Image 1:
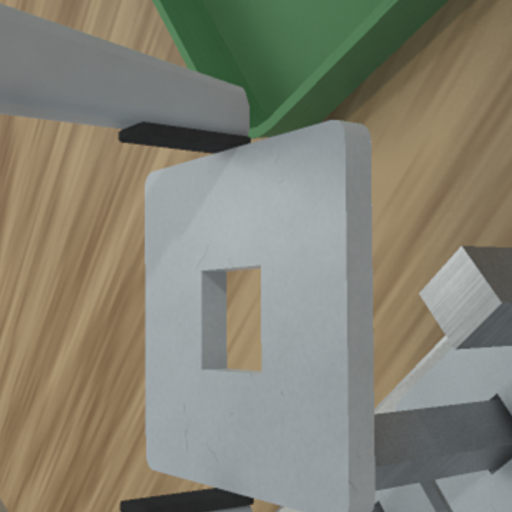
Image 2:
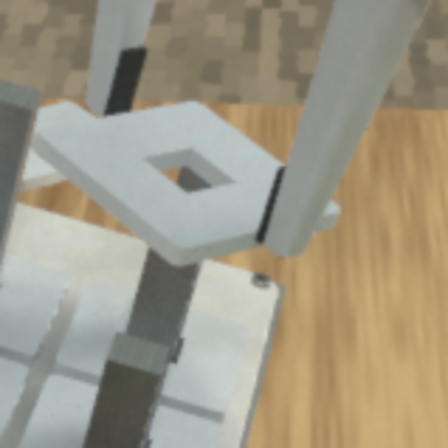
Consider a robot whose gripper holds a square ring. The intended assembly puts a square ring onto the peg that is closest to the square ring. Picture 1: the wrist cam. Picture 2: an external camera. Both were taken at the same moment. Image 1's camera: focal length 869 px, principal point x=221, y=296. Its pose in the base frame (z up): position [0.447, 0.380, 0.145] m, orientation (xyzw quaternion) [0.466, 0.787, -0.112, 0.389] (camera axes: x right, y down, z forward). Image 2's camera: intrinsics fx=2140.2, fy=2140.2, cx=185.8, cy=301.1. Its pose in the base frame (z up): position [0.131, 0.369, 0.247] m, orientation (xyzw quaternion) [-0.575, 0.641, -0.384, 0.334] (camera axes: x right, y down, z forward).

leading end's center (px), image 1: x=255, y=319
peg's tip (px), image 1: x=458, y=298
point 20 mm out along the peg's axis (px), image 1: x=363, y=299
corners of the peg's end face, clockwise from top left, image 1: x=461, y=245, x=501, y=302, x=455, y=349, x=419, y=293
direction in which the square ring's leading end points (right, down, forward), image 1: [0.83, 0.01, 0.56]
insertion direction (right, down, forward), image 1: [0.82, -0.01, 0.57]
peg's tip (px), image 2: x=138, y=353
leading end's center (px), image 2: x=184, y=188
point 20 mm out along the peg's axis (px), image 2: x=161, y=270
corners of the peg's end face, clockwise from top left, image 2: x=116, y=331, x=169, y=347, x=160, y=375, x=106, y=359
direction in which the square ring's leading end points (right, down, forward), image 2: [-0.26, 0.82, 0.51]
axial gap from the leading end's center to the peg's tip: 37.1 mm
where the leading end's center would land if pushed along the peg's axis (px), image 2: x=140, y=344
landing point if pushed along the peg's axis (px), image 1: x=445, y=313
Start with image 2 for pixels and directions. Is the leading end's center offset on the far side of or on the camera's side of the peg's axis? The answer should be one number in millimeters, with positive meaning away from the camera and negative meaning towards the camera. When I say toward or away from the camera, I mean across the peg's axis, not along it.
+3.6
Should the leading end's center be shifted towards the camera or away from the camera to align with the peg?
towards
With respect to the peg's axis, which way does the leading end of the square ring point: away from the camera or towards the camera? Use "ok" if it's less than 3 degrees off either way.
ok
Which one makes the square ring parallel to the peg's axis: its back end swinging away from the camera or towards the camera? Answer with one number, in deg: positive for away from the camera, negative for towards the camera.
+0.7
